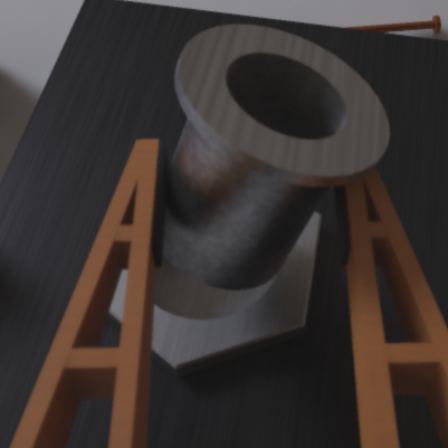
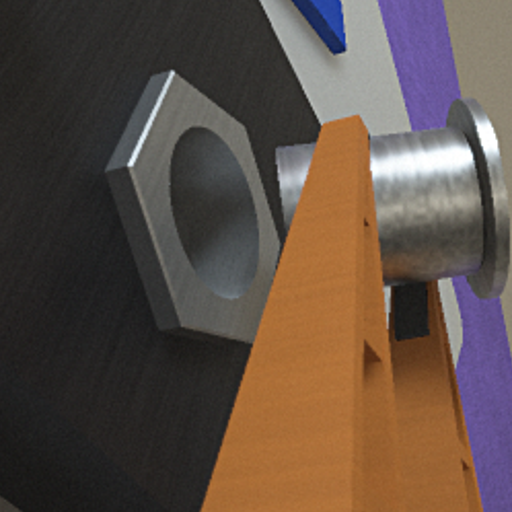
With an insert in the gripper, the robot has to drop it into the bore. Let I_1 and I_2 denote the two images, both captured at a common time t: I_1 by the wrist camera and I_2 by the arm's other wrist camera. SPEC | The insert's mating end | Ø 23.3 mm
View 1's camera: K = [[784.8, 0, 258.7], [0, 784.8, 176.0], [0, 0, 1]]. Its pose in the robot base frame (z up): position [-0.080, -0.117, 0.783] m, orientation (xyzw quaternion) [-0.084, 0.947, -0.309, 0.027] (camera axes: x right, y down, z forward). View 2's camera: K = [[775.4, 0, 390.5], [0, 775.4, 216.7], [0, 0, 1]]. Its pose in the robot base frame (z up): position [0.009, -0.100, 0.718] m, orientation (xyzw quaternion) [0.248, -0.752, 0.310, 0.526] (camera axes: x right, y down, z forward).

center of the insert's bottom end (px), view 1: [220, 232]
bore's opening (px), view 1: [205, 249]
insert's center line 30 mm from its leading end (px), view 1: [286, 96]
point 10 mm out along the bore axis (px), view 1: [202, 218]
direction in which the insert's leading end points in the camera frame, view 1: [-0.34, 0.68, 0.65]
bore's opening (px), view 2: [218, 212]
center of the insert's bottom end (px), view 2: [285, 223]
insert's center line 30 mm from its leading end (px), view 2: [477, 198]
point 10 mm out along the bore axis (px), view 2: [277, 198]
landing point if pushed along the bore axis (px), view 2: [226, 237]
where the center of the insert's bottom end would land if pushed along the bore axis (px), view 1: [222, 263]
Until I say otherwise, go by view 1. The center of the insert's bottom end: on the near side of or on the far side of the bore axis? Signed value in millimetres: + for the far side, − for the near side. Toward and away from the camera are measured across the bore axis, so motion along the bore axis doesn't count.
-3
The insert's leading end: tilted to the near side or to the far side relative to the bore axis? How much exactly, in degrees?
near side, 8°
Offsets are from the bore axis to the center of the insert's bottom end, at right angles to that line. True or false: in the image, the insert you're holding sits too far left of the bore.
False
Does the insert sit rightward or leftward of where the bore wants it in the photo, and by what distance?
Rightward, 3 mm
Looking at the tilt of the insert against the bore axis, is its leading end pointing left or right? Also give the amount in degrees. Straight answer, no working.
left, 21°
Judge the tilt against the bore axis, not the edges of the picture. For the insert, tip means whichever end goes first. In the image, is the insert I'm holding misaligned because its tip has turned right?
No
